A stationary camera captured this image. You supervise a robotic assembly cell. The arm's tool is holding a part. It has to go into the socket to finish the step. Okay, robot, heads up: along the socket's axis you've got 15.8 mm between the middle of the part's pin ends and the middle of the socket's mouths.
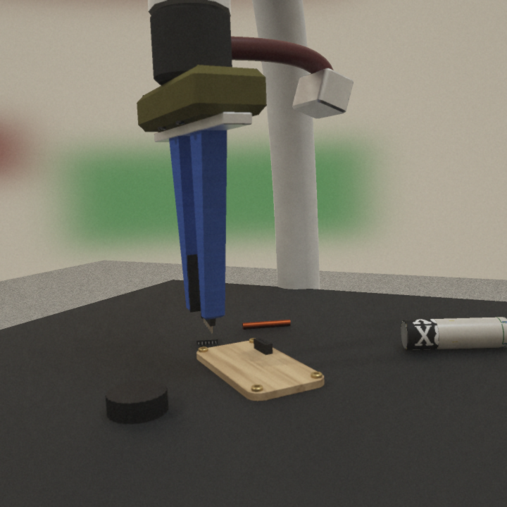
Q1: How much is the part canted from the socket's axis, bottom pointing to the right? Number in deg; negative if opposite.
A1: -4
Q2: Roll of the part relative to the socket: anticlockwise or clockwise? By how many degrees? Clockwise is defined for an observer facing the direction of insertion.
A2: anticlockwise, 1 degree
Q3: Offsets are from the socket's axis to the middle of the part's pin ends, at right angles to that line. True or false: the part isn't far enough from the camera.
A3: True
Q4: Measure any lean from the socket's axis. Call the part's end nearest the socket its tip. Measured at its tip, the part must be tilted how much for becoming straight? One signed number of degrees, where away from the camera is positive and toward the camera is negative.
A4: -19°
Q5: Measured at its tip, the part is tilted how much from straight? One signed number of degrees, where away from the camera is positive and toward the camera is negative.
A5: +19°
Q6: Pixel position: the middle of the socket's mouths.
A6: (262, 341)
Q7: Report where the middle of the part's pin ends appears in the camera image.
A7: (207, 327)
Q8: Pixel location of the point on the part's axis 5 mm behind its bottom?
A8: (208, 321)
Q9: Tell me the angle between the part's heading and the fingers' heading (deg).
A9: 19 degrees
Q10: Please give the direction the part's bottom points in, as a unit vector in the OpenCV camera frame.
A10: [-0.05, 0.89, 0.44]
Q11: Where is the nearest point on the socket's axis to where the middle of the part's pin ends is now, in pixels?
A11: (261, 318)
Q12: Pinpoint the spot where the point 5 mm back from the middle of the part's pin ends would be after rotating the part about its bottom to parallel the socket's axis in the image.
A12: (207, 320)
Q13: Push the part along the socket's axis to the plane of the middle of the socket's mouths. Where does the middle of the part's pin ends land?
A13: (209, 351)
